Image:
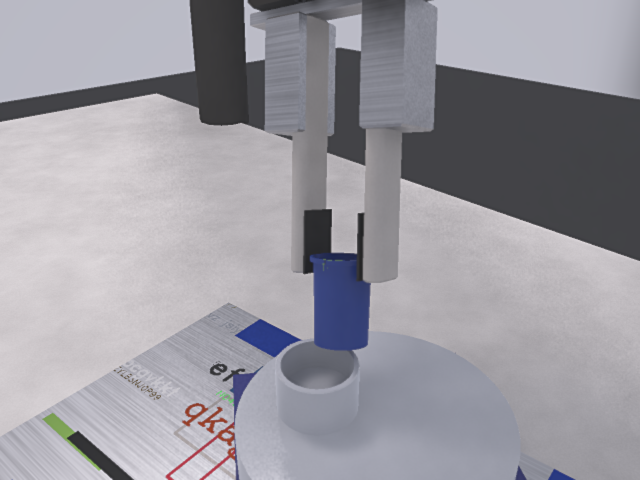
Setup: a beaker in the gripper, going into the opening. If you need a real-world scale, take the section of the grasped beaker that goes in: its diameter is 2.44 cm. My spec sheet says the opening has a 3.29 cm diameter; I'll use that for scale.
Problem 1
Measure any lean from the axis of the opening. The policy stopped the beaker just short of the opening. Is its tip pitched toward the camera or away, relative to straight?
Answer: Its tip is pitched toward the camera.

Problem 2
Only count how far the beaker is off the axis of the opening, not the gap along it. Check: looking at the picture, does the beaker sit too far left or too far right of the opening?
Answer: Too far right

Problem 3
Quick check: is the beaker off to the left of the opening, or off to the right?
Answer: It's off to the right.

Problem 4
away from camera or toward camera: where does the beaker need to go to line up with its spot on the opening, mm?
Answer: toward camera, 8.0 mm

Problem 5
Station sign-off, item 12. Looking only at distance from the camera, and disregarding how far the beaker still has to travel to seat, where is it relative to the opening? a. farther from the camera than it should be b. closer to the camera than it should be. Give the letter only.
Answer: a
